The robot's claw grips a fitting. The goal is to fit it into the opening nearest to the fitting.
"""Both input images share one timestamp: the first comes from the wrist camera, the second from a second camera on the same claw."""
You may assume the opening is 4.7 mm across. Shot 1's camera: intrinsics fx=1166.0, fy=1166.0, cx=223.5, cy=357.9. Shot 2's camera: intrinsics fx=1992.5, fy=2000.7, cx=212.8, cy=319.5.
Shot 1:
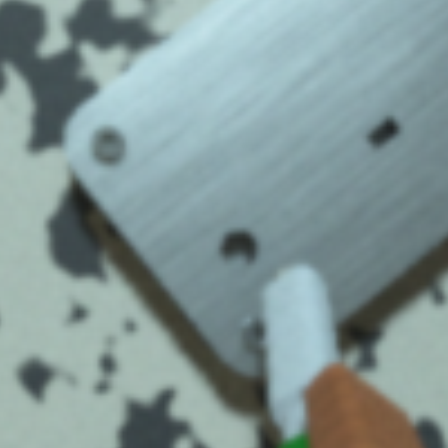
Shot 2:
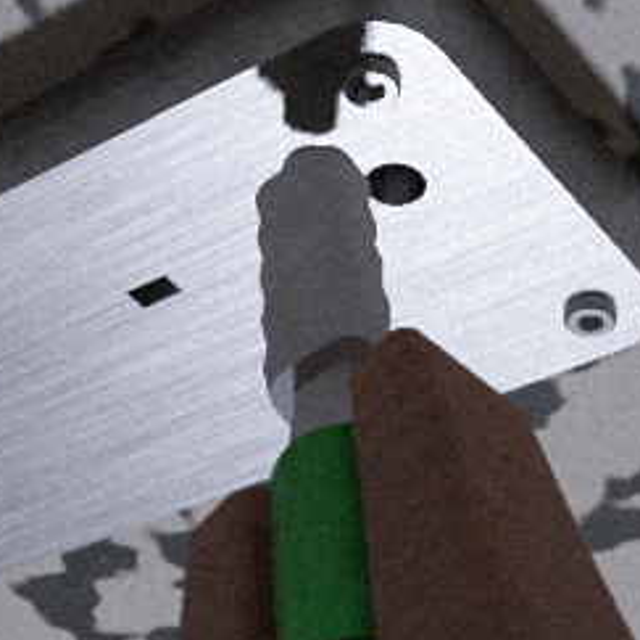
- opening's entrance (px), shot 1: (238, 248)
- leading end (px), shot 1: (292, 280)
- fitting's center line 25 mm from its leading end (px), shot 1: (304, 375)
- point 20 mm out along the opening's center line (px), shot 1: (259, 242)
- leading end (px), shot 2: (309, 170)
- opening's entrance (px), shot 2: (395, 184)
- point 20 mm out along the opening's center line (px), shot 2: (383, 400)
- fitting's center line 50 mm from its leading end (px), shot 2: (353, 564)
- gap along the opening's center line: 3 mm
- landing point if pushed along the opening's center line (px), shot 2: (312, 141)
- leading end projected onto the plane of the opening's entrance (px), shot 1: (288, 280)
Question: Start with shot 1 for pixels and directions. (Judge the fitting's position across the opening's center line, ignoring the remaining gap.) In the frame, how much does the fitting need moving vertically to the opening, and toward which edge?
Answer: 4 mm, toward the top edge
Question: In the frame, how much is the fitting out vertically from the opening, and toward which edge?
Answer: 4 mm, toward the bottom edge
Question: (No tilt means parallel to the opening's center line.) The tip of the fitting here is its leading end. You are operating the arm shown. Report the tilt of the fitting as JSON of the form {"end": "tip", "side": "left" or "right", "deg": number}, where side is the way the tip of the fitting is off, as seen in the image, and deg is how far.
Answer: {"end": "tip", "side": "right", "deg": 5}
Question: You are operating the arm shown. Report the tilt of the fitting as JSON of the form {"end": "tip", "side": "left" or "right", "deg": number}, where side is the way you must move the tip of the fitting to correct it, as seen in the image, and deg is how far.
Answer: {"end": "tip", "side": "left", "deg": 5}
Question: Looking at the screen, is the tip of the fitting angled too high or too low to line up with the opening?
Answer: Too high
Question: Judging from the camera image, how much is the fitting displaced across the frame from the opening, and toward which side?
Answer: 6 mm toward the right
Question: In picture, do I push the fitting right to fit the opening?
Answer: No
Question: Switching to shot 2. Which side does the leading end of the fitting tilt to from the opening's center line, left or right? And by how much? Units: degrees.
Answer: left, 5°
